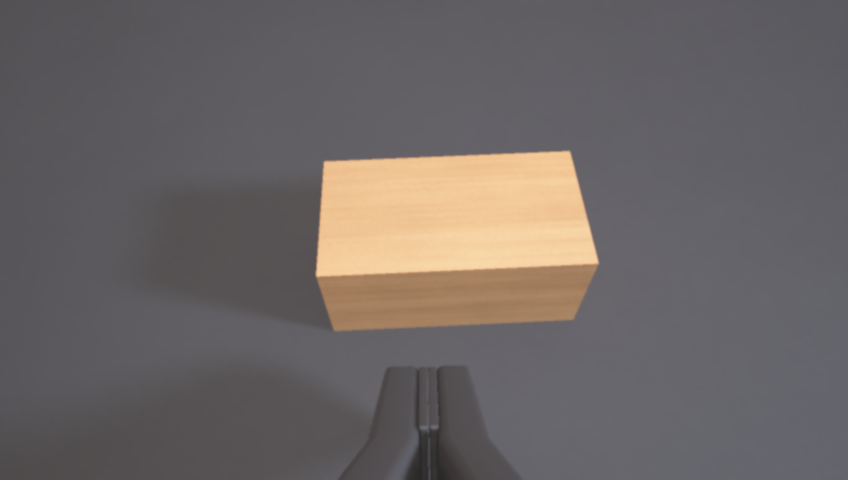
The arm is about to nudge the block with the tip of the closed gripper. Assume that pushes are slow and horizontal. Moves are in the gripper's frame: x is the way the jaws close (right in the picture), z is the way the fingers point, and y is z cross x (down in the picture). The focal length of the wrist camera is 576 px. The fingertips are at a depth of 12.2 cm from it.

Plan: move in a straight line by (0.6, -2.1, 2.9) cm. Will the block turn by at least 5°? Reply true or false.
false
